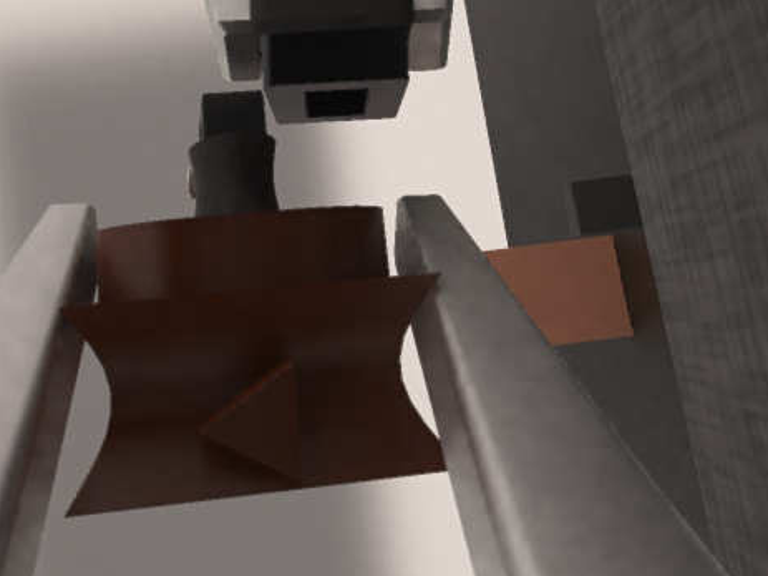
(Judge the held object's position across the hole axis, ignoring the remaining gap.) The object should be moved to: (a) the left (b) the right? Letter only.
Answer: b
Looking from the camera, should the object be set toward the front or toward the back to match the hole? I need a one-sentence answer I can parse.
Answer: It should be set toward the back.
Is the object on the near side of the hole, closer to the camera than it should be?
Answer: Yes
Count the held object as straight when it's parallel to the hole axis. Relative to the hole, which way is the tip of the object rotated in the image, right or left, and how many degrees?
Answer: Left, 2 degrees
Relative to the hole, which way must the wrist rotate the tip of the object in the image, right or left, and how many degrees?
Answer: Right, 2 degrees
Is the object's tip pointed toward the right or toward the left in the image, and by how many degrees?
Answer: Toward the left, 2°
